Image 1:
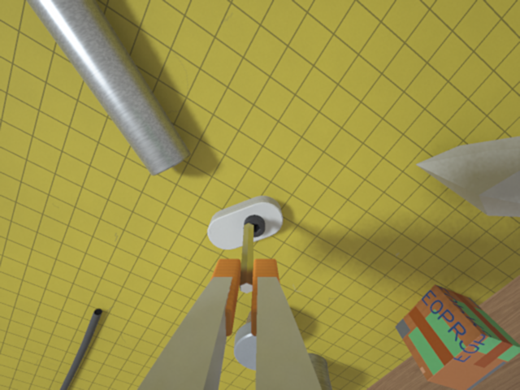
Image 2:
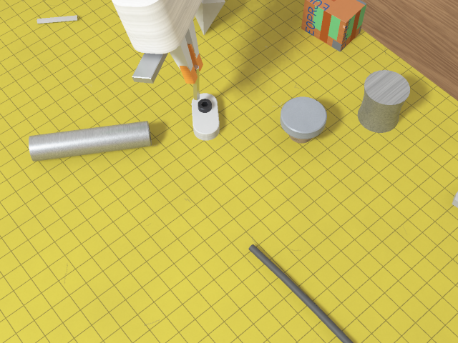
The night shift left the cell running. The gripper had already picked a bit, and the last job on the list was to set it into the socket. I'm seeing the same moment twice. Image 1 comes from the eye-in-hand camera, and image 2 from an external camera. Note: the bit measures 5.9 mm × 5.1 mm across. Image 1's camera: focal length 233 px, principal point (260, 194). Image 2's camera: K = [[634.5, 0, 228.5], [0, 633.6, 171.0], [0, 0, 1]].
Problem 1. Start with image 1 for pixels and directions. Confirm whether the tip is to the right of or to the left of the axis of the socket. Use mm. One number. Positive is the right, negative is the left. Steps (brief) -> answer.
Tip at (248, 227), socket at (254, 228)
Gap along the axis ≈ 9.4 mm
Pushed straight in, it lands at (249, 218)
Its miss has a component of 5.6 px to the left
Scale that way ≈ 1.72 px/mm
Offset = 5.6 / 1.72 = 3.3 mm
Final answer: -3.3

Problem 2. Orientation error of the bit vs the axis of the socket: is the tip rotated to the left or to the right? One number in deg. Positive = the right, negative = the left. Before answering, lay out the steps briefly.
Tip at (248, 227)
30 mm back along its center line: (247, 266)
If it were straight, that would be at (246, 264)
The difference has a component of 1.2 px to the right
At about 2.38 px/mm, that's 1.2 / 2.38 = 0.5 mm
Its rear end leans asin(0.5 / 30) = 1° that way, so its tip points to the left
Final answer: -1

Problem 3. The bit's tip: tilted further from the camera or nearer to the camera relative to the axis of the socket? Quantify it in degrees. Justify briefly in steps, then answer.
If it were straight, the bit would be seen about 31° from end-on
It's seen about 33° from end-on
Its rear end leans 33 - 31 = 2° further from the camera, so its tip points nearer to the camera
Final answer: 2° nearer

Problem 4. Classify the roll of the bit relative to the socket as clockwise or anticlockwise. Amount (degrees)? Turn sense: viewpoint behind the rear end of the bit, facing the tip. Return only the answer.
22° clockwise

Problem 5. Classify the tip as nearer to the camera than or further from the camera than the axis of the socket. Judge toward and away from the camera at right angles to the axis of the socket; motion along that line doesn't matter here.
Nearer

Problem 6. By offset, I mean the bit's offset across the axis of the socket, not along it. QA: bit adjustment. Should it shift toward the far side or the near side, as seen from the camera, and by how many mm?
Far side, 6.3 mm
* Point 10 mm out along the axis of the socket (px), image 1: (254, 238)
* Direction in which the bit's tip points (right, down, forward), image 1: [-0.03, -0.42, 0.91]
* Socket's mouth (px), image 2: (204, 103)
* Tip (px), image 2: (196, 98)
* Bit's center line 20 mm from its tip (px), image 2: (196, 83)
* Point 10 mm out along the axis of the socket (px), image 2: (204, 96)
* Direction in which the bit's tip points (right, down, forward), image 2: [-0.03, 0.54, 0.84]
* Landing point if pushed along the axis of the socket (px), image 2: (197, 104)

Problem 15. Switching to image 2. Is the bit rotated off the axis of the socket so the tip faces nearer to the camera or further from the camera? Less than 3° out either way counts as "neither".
neither

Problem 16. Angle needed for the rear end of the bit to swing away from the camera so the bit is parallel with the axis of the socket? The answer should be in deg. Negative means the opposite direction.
0
